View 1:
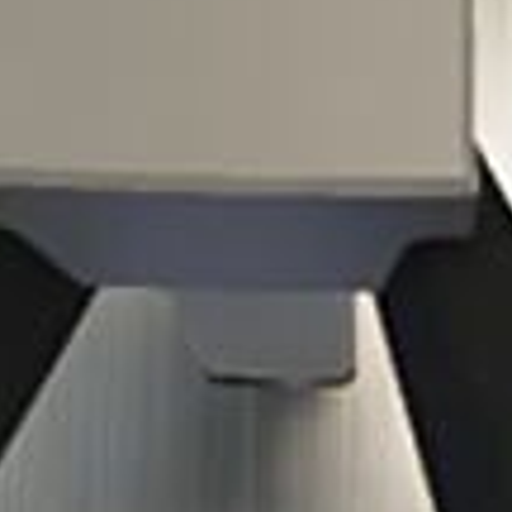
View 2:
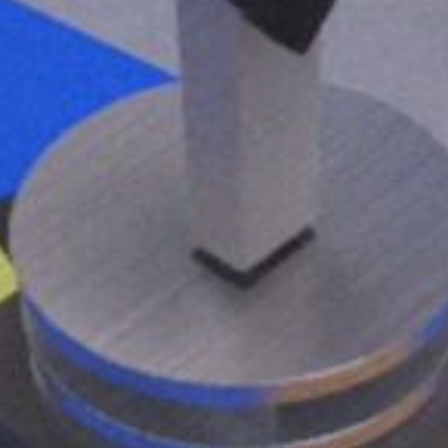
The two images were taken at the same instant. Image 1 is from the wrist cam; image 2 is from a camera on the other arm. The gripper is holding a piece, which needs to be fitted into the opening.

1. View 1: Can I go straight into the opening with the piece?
Yes. It's lined up and straight, so push it straight in.
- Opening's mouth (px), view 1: (282, 281)
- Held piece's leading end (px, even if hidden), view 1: (281, 273)
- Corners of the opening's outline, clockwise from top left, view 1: (211, 176), (359, 178), (357, 387), (203, 384)
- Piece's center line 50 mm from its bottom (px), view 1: (259, 178)
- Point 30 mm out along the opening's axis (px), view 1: (271, 230)
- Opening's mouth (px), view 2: (253, 244)
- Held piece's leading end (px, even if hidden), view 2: (253, 230)
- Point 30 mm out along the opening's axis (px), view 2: (252, 149)
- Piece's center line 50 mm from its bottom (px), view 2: (250, 61)
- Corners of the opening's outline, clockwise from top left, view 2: (187, 255), (263, 200), (320, 233), (243, 291)
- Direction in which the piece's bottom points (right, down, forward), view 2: [0.06, 0.69, 0.72]
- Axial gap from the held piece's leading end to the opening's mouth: 5 mm
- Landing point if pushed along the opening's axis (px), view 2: (254, 244)
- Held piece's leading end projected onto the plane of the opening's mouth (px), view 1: (283, 280)
